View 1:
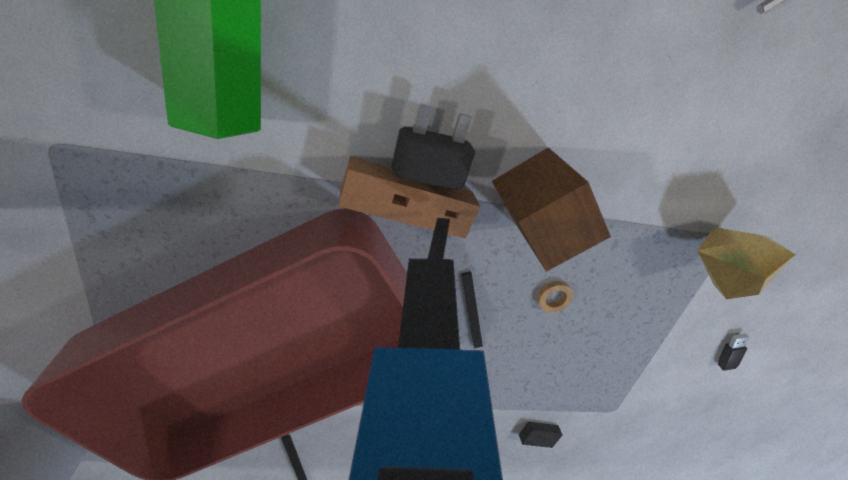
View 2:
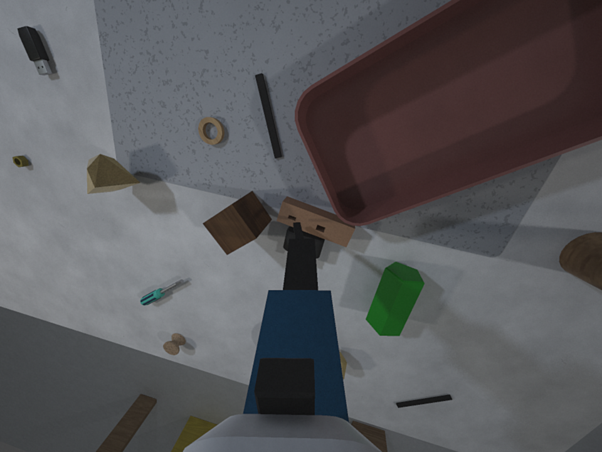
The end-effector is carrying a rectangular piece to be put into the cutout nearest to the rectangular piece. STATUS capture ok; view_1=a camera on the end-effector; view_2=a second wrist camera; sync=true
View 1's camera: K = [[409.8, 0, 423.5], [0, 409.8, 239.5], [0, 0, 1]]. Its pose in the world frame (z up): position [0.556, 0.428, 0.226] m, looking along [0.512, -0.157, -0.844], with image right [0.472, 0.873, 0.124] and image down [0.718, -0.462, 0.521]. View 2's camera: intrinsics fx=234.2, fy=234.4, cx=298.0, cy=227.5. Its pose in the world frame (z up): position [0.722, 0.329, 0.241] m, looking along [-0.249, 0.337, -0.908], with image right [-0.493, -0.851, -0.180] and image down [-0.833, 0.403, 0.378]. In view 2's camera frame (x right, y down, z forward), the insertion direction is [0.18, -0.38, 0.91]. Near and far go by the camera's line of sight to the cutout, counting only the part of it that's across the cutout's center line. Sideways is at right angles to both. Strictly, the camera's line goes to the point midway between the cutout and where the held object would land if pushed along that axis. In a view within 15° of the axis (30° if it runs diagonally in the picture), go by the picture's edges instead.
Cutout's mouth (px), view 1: (451, 214)
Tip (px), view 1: (443, 220)
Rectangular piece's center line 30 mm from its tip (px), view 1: (437, 248)
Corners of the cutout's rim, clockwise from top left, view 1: (446, 209), (459, 213), (457, 218), (444, 215)
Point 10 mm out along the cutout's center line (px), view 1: (455, 222)
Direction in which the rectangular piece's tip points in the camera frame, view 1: [0.13, -0.50, 0.86]
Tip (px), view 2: (296, 223)
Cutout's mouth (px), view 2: (292, 217)
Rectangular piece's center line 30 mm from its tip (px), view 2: (299, 236)
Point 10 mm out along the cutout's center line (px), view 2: (289, 221)
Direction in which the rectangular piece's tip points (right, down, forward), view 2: [-0.08, -0.40, 0.91]
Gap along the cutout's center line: 1.0 cm
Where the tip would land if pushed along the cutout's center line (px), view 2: (298, 220)
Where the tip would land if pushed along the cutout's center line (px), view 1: (440, 211)
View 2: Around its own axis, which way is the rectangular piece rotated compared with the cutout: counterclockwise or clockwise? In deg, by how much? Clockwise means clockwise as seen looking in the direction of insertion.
Counterclockwise, 19.0°
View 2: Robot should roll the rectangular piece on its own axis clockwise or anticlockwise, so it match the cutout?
clockwise
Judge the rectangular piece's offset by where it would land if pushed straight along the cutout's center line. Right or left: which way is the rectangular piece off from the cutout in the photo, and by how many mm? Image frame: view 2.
Right, 7 mm
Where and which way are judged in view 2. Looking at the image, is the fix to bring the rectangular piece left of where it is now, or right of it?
The fix is to bring it left.
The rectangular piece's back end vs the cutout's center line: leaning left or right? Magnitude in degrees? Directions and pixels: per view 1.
Left, 13.5°
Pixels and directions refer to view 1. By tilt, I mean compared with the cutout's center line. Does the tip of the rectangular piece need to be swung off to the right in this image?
No.
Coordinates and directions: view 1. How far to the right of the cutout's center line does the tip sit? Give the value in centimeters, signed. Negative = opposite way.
-0.6
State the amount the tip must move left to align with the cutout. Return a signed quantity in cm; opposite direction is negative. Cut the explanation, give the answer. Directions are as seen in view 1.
-0.6
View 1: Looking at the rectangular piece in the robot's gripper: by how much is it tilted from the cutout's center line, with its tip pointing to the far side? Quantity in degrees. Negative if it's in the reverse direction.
6.4
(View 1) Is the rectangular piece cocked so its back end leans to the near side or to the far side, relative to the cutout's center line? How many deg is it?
Near side, 6.4°
